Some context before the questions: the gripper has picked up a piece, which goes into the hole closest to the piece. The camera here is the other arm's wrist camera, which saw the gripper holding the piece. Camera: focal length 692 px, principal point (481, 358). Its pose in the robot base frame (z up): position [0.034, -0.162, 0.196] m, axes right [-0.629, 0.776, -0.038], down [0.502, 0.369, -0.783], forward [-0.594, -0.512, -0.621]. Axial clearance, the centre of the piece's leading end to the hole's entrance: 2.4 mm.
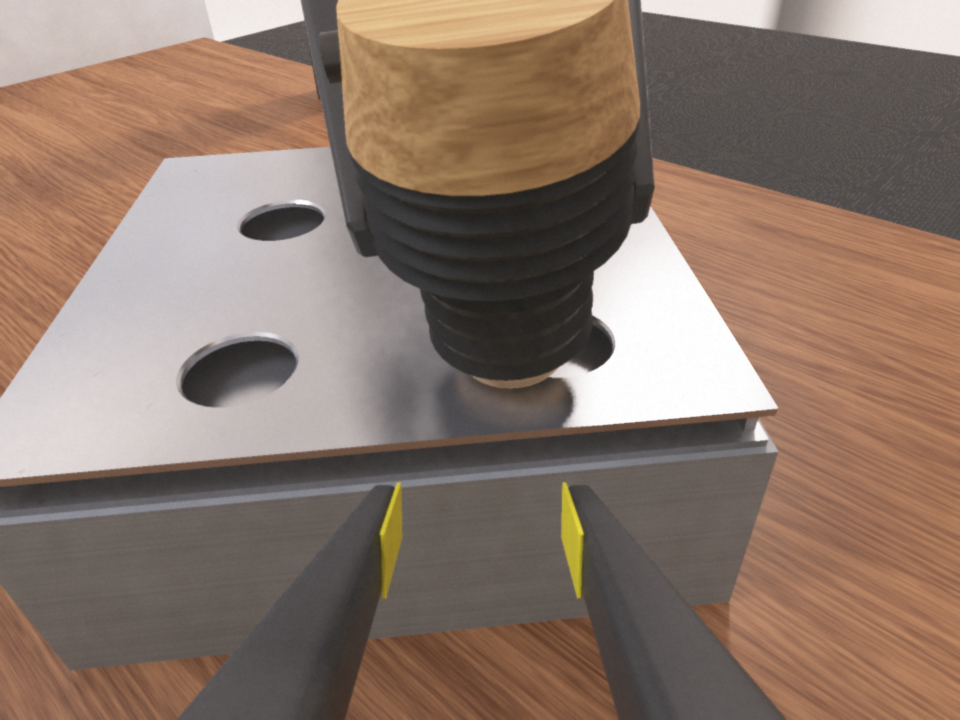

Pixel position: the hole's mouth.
(557, 340)

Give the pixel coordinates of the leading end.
(512, 347)

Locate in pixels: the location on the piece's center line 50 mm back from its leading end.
(497, 187)

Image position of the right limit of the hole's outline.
(612, 340)

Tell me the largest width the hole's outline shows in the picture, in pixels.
111 px

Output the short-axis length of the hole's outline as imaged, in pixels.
66 px

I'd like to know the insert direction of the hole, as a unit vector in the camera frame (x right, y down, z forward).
[0.04, 0.78, 0.62]

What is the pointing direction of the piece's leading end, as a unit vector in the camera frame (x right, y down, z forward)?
[0.10, 0.68, 0.73]

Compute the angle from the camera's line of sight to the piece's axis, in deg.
44°

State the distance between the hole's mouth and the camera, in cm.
19.3 cm

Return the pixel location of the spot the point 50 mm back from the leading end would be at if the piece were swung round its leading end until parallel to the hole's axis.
(510, 170)

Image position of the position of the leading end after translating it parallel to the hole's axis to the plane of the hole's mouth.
(512, 354)

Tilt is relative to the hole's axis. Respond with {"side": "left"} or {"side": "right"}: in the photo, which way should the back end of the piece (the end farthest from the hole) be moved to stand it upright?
{"side": "right"}

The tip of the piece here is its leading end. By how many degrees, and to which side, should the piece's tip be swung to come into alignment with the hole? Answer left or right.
3 degrees, left

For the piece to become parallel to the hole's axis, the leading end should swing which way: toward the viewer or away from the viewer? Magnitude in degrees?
Toward, 9°

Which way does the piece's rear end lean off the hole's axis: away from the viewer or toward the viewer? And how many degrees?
Toward, 9°

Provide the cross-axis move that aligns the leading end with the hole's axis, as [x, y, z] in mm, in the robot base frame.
[-12.4, 6.0, 0.0]

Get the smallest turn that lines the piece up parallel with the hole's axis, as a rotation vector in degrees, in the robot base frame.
[3, -9, 0]

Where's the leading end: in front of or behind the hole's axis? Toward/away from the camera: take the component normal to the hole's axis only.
In front

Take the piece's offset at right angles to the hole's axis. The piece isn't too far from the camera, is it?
No, it isn't.

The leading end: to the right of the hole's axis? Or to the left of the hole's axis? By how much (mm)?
Left, 12 mm

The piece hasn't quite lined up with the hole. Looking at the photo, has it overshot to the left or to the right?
It has overshot to the left.

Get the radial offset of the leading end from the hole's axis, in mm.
14 mm
